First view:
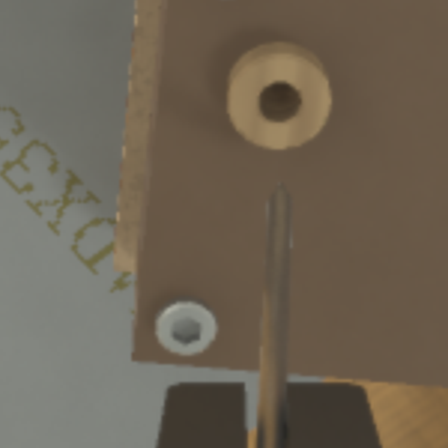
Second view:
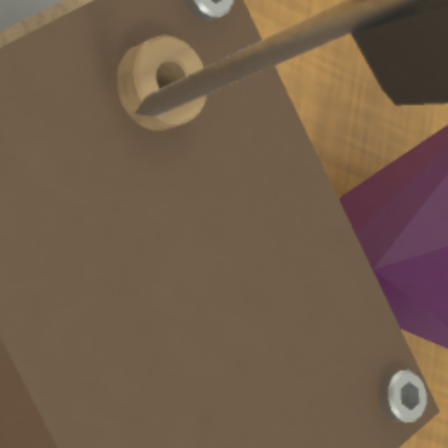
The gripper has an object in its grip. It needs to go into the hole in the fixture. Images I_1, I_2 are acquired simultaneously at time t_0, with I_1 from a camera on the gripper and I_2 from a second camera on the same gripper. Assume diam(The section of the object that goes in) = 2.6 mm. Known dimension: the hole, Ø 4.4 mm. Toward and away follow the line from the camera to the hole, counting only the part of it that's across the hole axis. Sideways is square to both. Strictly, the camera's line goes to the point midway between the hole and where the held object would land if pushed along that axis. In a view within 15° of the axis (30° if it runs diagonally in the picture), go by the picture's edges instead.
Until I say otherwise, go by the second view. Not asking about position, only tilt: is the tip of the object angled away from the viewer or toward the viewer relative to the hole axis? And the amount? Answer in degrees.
away, 9 degrees
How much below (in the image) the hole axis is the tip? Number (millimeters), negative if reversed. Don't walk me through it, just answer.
2.0
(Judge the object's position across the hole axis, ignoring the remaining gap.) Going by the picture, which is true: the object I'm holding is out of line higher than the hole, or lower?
lower
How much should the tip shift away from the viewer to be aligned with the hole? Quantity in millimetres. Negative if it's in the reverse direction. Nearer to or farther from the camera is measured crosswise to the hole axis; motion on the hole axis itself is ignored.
7.9
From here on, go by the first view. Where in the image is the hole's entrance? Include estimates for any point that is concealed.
[279, 103]
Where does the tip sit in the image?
[281, 183]
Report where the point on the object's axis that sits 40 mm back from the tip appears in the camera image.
[270, 438]
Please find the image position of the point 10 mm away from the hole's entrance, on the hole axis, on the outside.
[284, 142]
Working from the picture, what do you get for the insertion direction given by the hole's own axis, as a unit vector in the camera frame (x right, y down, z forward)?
[0.00, -0.44, 0.90]
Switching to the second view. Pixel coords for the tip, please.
[136, 112]
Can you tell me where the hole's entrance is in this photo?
[173, 78]
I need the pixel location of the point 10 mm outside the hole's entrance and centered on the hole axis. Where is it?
[233, 54]
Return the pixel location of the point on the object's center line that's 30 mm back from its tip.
[306, 35]
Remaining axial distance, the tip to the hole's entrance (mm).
1.5 mm
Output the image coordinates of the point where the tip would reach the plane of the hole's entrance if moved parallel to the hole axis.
[128, 115]
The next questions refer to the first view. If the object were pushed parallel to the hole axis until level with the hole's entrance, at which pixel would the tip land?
[280, 177]
